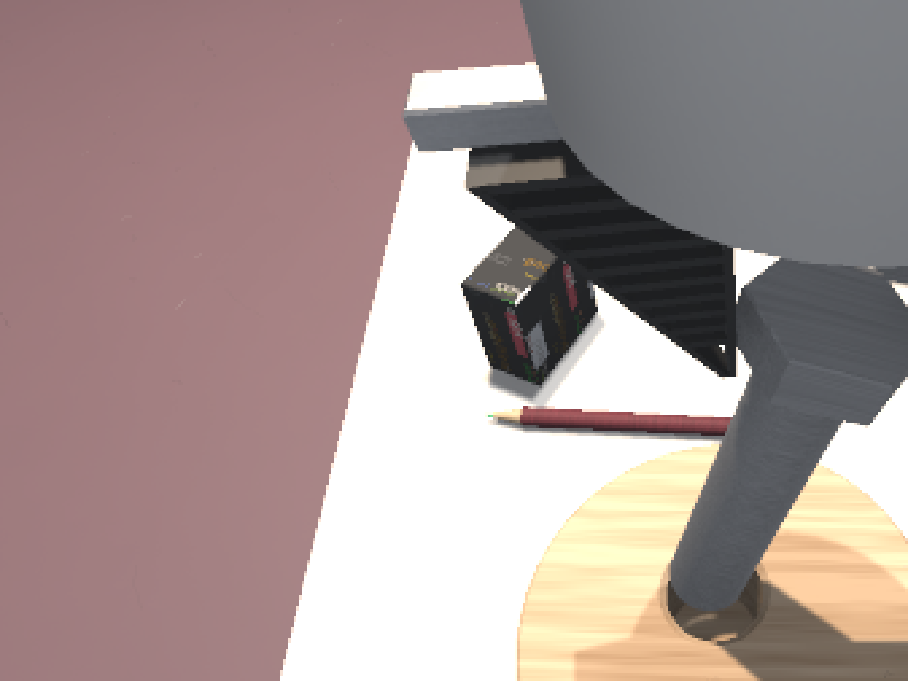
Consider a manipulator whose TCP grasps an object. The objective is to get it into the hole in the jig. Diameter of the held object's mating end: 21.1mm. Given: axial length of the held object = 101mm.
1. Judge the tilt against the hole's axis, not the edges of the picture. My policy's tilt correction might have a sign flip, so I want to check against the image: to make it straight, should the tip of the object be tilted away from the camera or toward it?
The tip should be tilted away from the camera.
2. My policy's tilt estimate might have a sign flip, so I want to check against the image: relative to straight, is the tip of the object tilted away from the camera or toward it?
The tip is tilted toward the camera.
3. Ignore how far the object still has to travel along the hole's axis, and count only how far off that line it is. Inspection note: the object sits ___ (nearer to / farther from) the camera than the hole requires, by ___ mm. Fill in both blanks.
Farther from, 3 mm
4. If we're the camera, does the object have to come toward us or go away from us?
toward us
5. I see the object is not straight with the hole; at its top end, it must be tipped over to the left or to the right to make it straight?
It must be tipped to the left.
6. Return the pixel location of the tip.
x=706, y=574
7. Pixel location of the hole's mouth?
x=714, y=590
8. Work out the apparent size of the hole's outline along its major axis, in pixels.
97
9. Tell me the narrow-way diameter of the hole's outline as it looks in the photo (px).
93
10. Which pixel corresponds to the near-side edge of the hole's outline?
x=714, y=638
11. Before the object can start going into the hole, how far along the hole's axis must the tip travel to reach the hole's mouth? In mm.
4 mm
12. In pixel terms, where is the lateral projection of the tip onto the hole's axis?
x=714, y=585
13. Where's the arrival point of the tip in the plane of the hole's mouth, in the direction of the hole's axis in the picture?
x=706, y=580
